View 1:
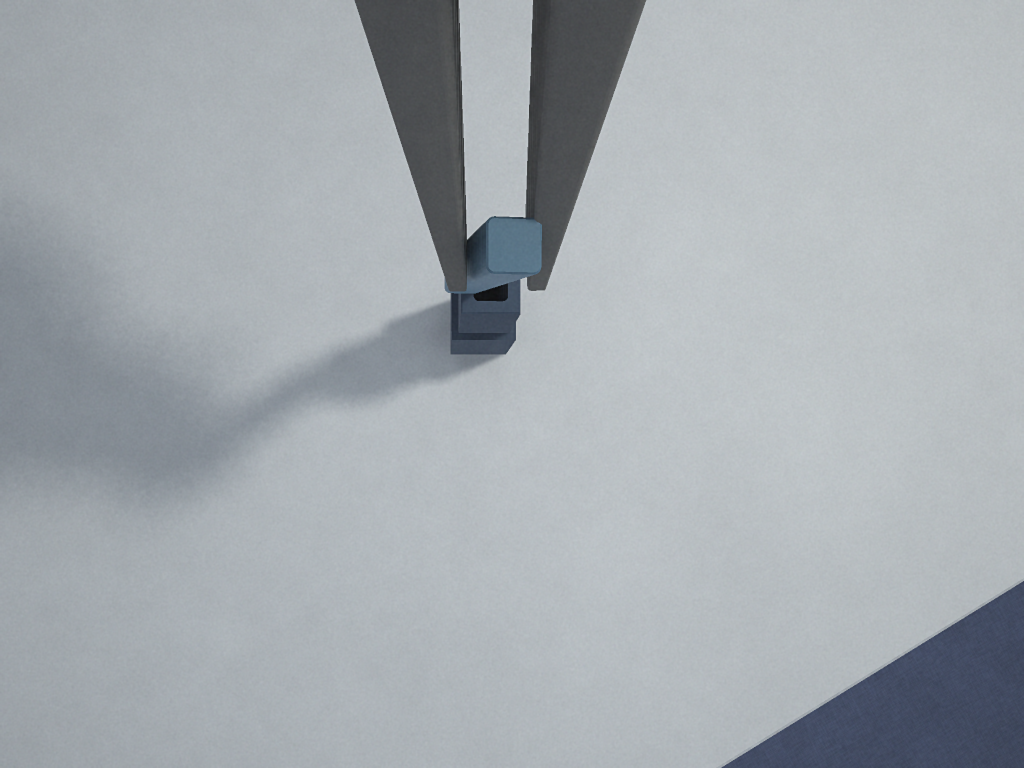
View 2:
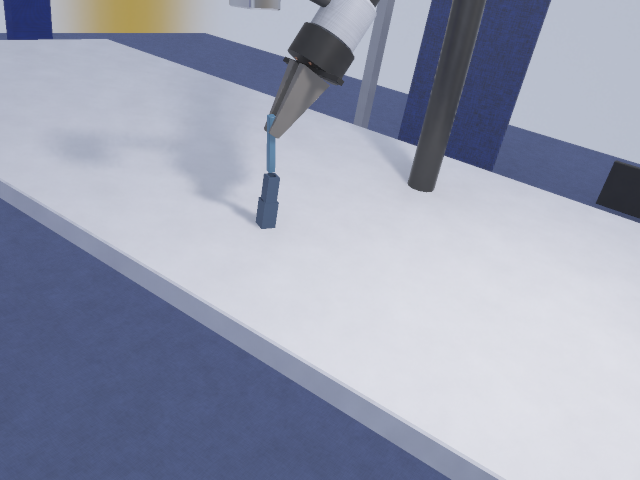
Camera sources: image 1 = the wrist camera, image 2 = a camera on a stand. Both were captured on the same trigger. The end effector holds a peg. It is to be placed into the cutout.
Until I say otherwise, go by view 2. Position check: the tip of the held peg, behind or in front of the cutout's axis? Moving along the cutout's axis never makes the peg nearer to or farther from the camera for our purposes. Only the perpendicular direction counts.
Behind
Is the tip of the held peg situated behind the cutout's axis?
Yes
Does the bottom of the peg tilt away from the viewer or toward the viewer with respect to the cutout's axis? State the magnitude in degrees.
Away, 9°
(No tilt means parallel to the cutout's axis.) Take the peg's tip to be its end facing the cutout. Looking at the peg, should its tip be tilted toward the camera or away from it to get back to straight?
toward
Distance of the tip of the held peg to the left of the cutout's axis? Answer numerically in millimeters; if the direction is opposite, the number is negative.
2
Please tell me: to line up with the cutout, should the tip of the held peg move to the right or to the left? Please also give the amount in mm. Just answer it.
Right, 2 mm
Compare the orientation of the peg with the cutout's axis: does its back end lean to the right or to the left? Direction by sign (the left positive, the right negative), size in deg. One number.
6
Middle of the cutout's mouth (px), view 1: (490, 284)
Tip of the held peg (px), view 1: (461, 276)
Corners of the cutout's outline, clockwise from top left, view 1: (473, 266), (507, 267), (508, 301), (473, 301)
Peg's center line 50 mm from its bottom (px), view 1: (491, 258)
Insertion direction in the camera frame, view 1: [-0.09, 0.08, 0.99]
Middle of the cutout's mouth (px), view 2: (272, 175)
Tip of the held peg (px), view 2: (270, 171)
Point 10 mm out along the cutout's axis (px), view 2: (273, 167)
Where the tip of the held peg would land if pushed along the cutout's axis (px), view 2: (270, 173)
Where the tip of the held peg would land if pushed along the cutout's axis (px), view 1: (461, 278)
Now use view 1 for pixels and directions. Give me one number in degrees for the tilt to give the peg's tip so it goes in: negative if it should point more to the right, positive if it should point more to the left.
-5°
